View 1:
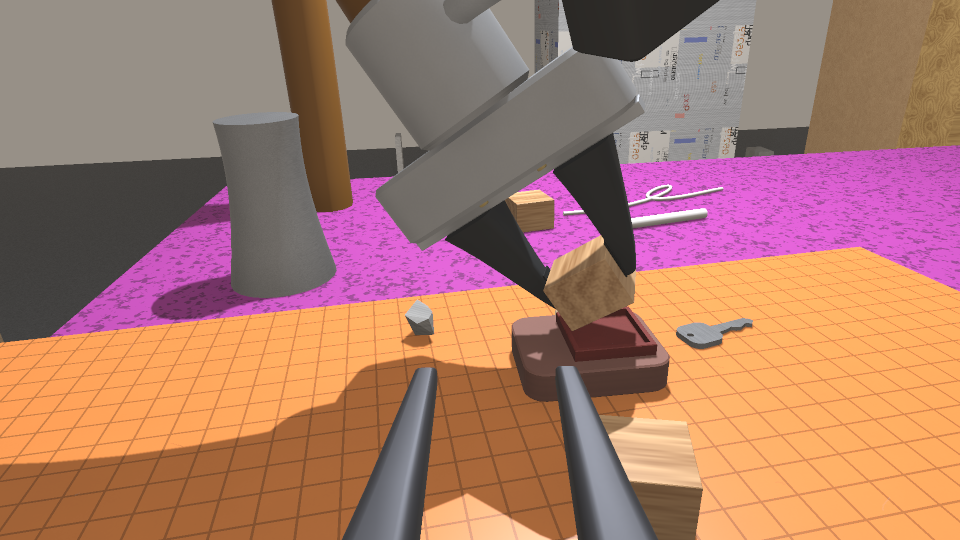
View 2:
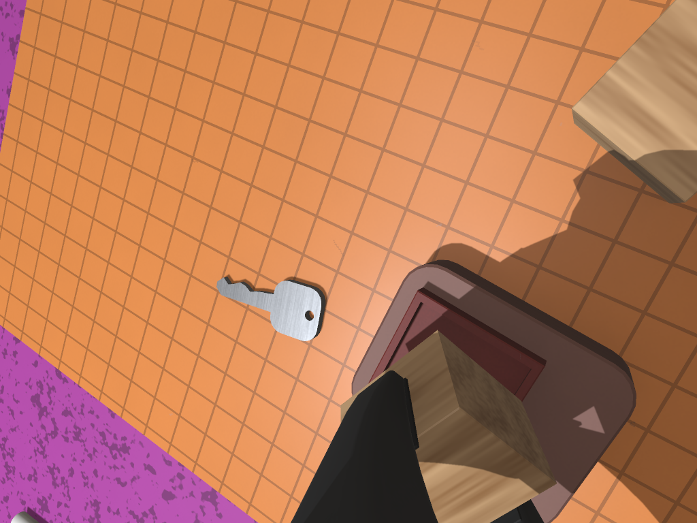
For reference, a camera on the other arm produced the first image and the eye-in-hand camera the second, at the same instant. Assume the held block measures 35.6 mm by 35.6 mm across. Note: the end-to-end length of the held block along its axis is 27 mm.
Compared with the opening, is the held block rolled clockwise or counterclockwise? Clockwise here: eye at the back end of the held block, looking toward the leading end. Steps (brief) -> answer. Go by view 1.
Across its leading end, its midline runs from x=576, y=313 to x=635, y=285
Matched to the opening, that would run from x=577, y=319 to x=633, y=280
So it's rolled about 22° clockwise
Final answer: Clockwise
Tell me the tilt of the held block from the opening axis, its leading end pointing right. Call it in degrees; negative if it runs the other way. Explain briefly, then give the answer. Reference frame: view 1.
Leading end at x=605, y=300
20 mm back along its center line: x=584, y=270
If it were straight, that would be at x=607, y=265
The difference has a component of 22.3 px left
At about 1.98 px/mm, that's 22.3 / 1.98 = 11.3 mm
Its back end leans asin(11.3 / 20) = 34° that way, so its leading end points right
Final answer: +34
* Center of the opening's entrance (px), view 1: x=603, y=327
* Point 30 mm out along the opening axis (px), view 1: x=606, y=276
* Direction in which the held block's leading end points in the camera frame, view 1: [0.58, 0.79, 0.22]
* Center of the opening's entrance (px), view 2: x=444, y=383
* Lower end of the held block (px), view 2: x=430, y=402
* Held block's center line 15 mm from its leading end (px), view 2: x=440, y=445
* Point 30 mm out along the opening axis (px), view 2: x=415, y=420
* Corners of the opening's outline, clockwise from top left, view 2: x=420, y=301, x=531, y=368, x=469, y=466, x=369, y=396
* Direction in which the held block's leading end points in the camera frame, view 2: [-0.02, -0.49, 0.87]
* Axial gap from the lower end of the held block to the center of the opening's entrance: 16.1 mm
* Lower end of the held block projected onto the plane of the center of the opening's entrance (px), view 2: x=445, y=384
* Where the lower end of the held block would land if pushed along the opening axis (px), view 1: x=603, y=327
